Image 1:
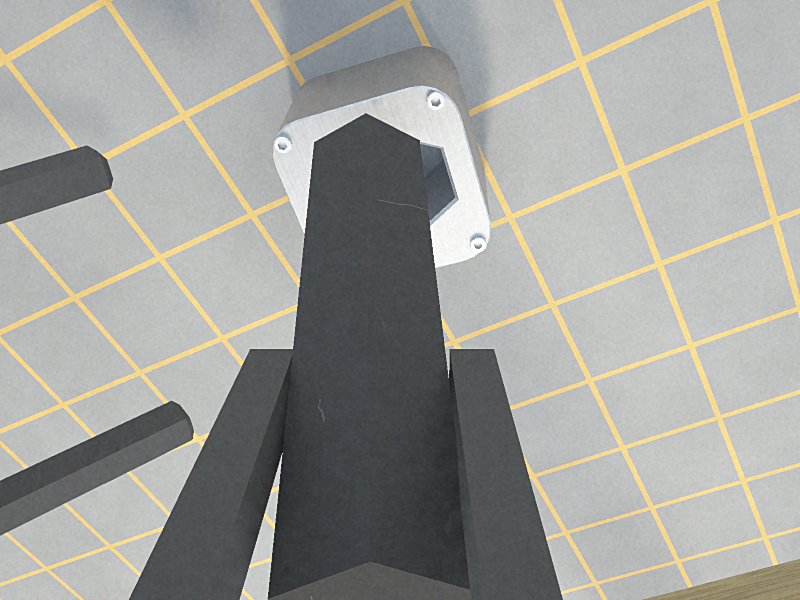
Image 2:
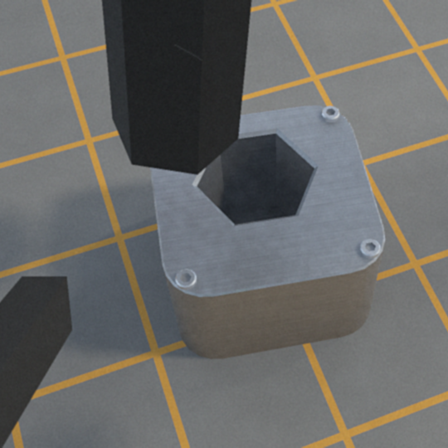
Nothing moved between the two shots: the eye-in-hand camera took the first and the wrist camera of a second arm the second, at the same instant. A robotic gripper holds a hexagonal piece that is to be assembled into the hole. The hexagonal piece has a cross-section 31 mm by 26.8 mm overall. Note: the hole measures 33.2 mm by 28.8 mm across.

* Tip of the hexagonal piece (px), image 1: (367, 167)
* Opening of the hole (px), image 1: (402, 187)
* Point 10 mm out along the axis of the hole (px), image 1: (400, 201)
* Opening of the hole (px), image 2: (256, 175)
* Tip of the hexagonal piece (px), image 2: (175, 128)
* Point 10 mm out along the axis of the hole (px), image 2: (255, 152)
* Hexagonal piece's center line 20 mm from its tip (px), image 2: (175, 67)
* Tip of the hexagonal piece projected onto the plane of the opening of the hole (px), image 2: (186, 191)
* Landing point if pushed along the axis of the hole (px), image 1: (375, 129)
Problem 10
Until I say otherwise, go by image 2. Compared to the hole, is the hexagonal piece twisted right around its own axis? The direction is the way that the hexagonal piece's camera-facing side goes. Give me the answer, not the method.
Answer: No
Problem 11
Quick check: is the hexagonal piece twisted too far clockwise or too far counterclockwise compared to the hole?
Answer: clockwise
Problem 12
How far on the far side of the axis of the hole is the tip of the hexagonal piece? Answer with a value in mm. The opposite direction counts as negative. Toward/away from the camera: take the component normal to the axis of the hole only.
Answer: -3.3
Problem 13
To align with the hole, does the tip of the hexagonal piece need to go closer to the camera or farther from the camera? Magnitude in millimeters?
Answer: 3.3 mm farther
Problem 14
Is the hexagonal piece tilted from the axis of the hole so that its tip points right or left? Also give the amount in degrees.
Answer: 6.6 degrees left
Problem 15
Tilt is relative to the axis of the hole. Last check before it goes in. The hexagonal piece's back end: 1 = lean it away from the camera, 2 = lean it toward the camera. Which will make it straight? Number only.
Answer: 2
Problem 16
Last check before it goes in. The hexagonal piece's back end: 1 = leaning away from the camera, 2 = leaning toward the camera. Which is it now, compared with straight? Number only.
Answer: 1
